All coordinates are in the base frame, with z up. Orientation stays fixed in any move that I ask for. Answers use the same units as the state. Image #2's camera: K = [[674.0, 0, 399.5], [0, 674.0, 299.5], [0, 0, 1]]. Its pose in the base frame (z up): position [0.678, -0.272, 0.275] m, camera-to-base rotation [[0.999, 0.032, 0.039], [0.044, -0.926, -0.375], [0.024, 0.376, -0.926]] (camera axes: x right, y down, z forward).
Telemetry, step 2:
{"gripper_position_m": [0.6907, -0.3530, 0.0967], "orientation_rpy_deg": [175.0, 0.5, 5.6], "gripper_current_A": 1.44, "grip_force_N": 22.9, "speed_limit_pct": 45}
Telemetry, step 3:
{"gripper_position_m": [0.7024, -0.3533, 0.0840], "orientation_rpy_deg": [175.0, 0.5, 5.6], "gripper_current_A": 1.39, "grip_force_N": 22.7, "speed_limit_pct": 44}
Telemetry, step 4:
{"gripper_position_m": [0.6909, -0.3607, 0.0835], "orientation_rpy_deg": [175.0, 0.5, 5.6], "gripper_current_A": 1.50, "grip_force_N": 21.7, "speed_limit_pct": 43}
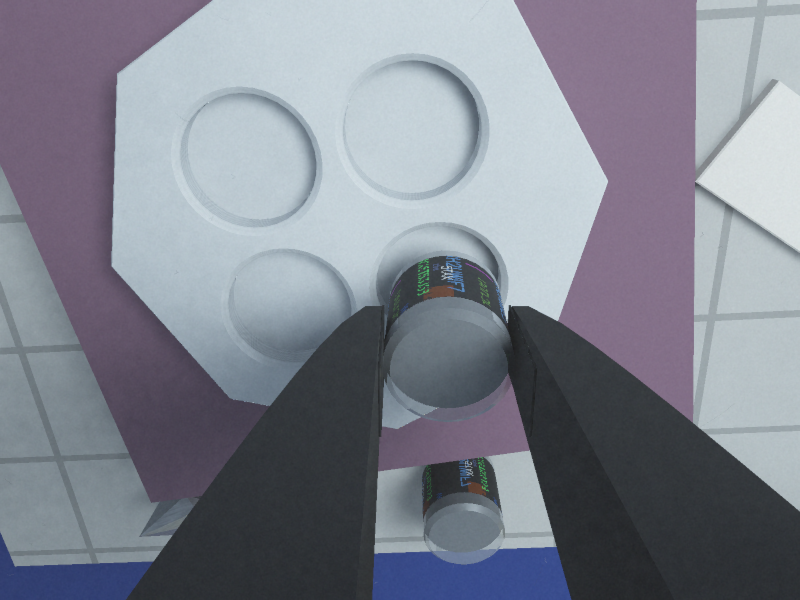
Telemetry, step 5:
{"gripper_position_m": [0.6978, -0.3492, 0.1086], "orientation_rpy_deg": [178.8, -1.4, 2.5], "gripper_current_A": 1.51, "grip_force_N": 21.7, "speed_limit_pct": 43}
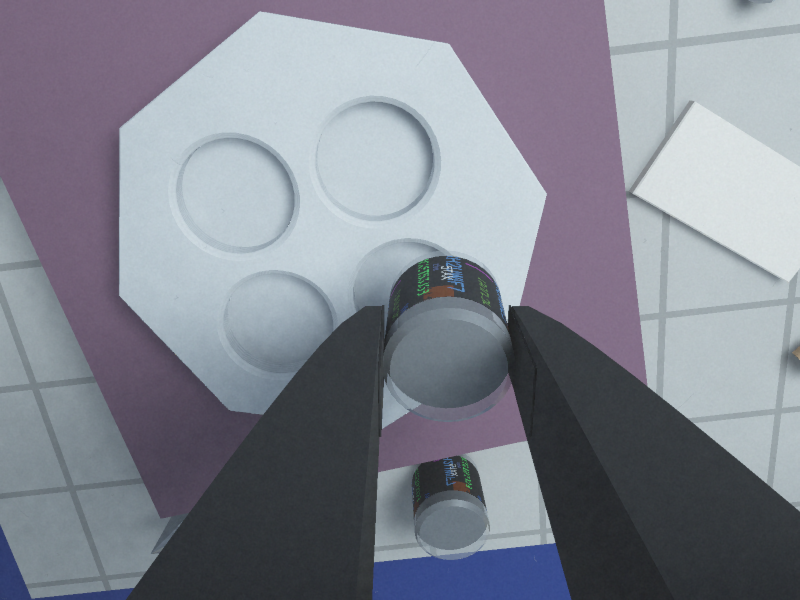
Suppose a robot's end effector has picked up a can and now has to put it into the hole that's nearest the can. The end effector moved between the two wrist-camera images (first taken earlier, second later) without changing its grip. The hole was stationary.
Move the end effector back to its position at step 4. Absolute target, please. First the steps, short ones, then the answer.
Now at [0.6978, -0.3492, 0.1086]
Move by [-0.0069, -0.0115, -0.0251]
x: 0.6978 - 0.0069 = 0.6909
y: -0.3492 - 0.0115 = -0.3607
z: 0.1086 - 0.0251 = 0.0835
=> [0.6909, -0.3607, 0.0835]
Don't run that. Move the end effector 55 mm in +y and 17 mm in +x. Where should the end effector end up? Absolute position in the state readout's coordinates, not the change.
[0.7148, -0.2942, 0.1086]
